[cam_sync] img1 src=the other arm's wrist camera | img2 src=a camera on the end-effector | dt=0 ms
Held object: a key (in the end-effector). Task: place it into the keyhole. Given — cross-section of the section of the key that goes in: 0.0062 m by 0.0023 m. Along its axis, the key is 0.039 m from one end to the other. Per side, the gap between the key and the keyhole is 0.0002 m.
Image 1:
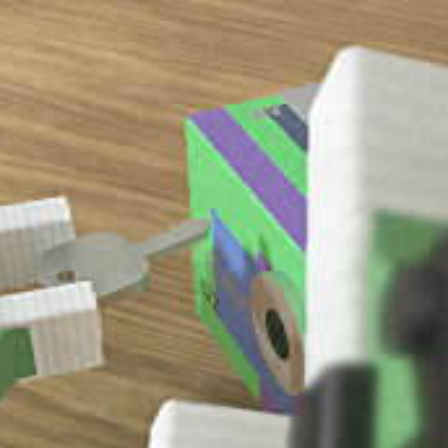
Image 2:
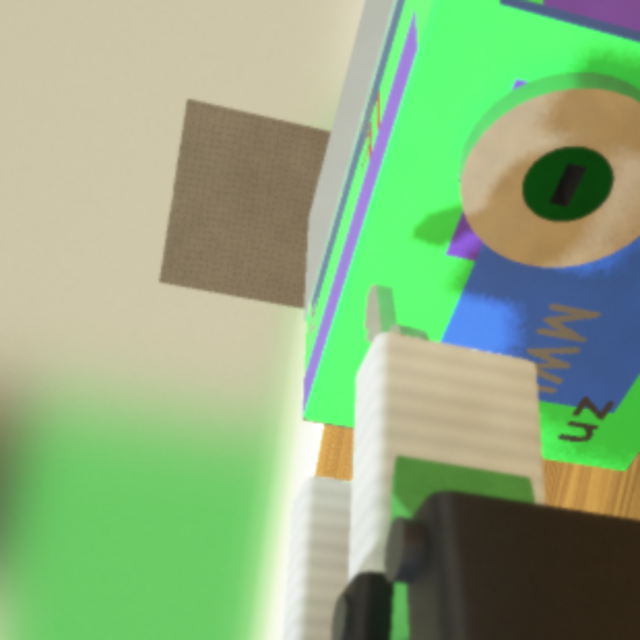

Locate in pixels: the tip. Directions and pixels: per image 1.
(208, 223)
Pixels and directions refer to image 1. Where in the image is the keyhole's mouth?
(277, 334)
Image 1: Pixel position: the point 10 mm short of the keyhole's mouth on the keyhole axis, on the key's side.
(236, 347)
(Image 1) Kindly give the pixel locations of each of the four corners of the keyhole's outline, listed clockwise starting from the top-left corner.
(270, 321), (283, 338), (283, 347), (270, 330)
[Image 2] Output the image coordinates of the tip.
(376, 293)
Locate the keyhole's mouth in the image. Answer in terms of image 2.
(567, 185)
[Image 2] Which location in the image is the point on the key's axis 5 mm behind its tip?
(378, 313)
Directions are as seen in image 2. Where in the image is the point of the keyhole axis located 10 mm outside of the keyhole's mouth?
(578, 233)
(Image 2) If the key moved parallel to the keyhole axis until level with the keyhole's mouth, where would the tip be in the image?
(375, 253)
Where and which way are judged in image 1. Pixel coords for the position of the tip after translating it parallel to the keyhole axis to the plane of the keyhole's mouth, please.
(242, 214)
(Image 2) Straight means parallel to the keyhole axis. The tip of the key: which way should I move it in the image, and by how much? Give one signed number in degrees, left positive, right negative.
-4°
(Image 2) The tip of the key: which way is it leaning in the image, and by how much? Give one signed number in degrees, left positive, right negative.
4°
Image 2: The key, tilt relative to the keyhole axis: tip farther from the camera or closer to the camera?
Farther
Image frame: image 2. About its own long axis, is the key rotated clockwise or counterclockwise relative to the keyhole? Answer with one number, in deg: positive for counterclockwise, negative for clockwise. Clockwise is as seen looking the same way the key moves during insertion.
-2
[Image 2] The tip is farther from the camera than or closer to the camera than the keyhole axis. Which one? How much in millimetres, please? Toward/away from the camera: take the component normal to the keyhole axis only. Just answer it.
7.4 mm farther
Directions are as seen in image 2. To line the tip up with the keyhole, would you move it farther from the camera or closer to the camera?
Closer
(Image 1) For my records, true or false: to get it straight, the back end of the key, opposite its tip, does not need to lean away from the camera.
False
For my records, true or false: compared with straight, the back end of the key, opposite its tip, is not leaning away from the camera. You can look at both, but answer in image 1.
True
